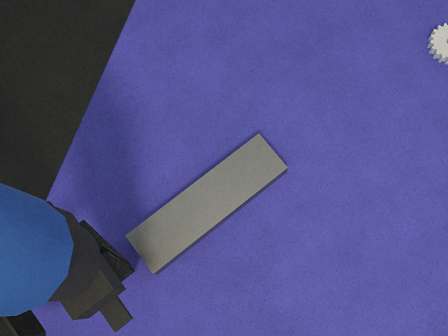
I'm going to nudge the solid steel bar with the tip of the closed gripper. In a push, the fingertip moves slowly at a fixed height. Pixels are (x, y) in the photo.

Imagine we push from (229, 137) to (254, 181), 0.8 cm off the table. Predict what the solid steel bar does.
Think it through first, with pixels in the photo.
In the photo, it goes mostly down.
The center of mass is at (209, 202).
The push's line passes right of the center of mass.
Pushing down, right of the center of mass, turns it clockwise.
Answer: It slides, and turns clockwise by about 25° (seen from above).
